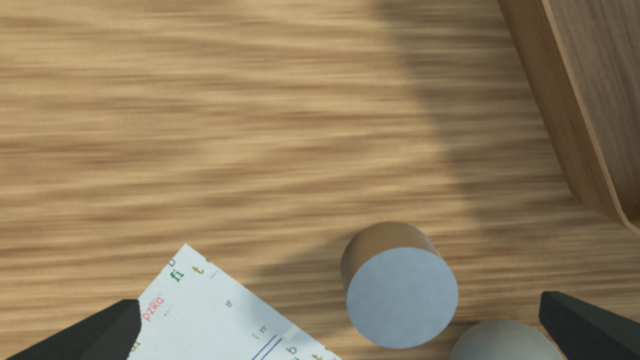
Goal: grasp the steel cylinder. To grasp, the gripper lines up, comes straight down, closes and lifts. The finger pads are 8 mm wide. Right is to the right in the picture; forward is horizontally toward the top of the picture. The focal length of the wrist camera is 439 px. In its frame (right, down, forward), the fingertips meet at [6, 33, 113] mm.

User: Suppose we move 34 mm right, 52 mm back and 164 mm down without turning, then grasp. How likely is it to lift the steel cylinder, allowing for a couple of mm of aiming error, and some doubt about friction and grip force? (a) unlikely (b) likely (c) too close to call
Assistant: a
